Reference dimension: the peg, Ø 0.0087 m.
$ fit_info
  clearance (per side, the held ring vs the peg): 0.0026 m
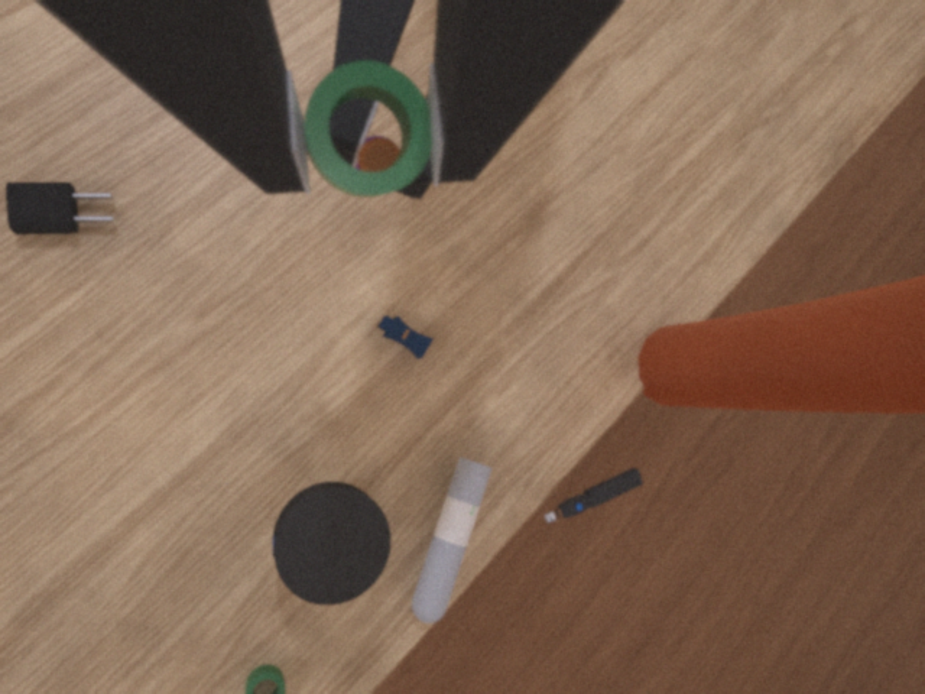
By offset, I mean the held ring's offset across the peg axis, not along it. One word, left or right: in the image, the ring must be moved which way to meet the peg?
right
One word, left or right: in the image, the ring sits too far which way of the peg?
left
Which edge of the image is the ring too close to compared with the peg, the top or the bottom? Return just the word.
top
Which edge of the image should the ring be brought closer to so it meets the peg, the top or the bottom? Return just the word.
bottom
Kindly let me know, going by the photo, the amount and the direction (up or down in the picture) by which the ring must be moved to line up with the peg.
Down, 4.1 mm
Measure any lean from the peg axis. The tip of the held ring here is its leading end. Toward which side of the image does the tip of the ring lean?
Left
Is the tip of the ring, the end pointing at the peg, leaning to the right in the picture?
No
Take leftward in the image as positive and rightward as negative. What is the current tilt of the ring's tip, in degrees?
6°
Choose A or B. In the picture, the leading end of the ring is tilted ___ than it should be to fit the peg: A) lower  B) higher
A
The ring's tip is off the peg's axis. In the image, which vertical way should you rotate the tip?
Up
